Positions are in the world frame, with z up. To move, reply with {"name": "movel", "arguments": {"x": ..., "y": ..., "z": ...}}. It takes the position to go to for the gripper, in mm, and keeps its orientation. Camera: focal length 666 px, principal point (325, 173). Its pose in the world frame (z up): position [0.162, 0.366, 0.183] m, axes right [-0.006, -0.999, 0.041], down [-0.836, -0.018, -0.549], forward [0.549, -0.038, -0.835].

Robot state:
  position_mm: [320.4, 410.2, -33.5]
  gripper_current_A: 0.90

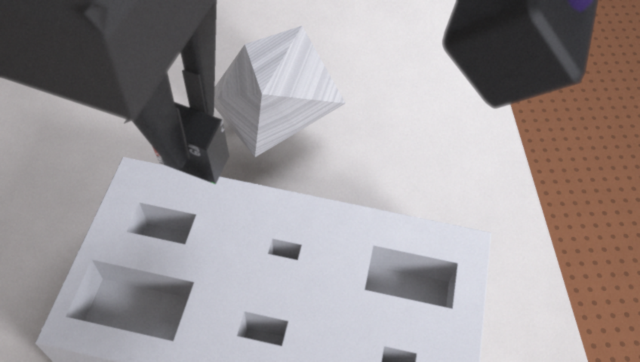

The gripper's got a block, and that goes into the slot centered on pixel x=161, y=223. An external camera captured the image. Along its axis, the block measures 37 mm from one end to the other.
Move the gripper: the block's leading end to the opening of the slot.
{"name": "movel", "arguments": {"x": 307.9, "y": 428.3, "z": -67.4}}
